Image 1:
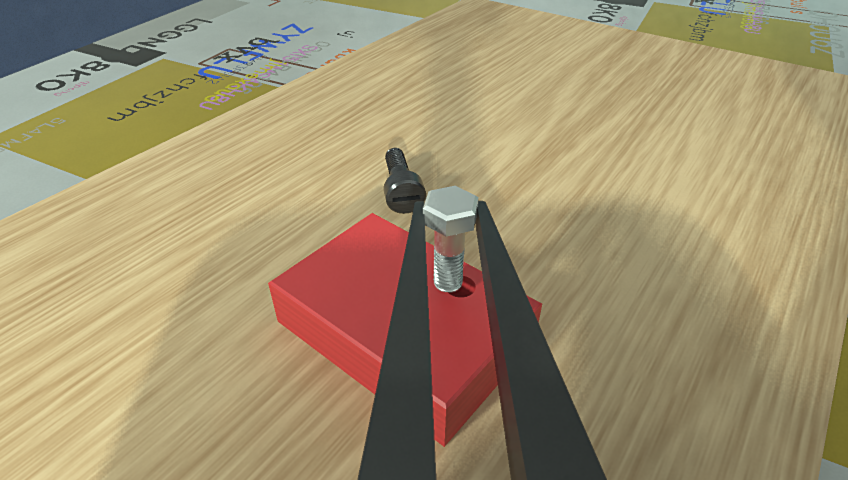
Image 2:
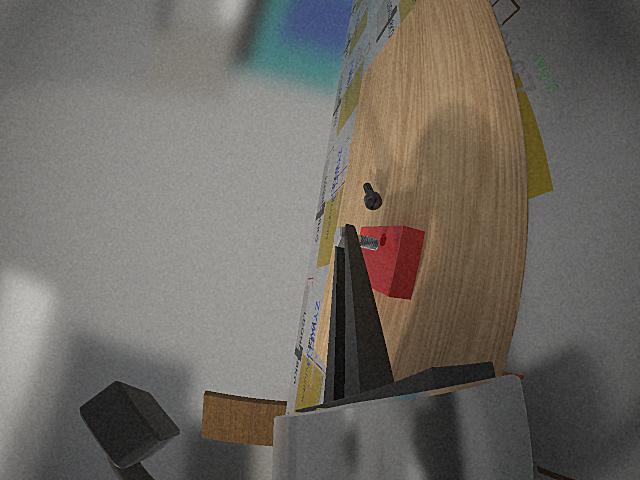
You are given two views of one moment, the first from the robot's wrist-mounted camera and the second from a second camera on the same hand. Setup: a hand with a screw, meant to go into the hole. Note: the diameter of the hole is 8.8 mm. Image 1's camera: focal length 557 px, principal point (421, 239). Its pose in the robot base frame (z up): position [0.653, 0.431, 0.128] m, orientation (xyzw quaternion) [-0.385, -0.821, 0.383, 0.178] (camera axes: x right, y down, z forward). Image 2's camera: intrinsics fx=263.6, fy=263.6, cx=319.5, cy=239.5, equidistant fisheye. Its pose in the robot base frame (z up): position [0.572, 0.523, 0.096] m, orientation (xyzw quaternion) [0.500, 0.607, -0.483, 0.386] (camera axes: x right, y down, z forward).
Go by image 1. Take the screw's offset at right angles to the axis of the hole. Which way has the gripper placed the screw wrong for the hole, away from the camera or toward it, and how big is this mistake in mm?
Toward the camera, 2 mm.
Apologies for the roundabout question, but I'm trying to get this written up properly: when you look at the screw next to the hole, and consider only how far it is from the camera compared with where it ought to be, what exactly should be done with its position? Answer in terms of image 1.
Move it farther from the camera
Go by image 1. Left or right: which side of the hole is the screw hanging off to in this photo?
left
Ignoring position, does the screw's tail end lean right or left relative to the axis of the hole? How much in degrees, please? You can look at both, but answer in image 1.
0°
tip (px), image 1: (448, 282)
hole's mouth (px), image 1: (460, 286)
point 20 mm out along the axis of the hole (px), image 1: (463, 230)
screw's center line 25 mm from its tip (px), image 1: (450, 209)
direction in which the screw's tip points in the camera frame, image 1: [0.00, 0.77, 0.64]
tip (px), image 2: (376, 244)
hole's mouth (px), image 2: (383, 240)
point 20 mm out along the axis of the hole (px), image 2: (355, 233)
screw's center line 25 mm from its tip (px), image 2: (341, 236)
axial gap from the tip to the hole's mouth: 3 mm
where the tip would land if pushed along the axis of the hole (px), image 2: (381, 245)
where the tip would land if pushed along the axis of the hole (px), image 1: (447, 291)
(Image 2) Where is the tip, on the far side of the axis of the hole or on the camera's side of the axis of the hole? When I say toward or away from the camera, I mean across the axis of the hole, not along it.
far side
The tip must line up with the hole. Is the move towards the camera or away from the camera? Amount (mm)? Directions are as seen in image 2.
towards, 1 mm
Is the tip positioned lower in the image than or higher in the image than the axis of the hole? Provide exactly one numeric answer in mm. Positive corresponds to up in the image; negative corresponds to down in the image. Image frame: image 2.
-4
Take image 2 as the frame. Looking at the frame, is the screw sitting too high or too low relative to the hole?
Too low
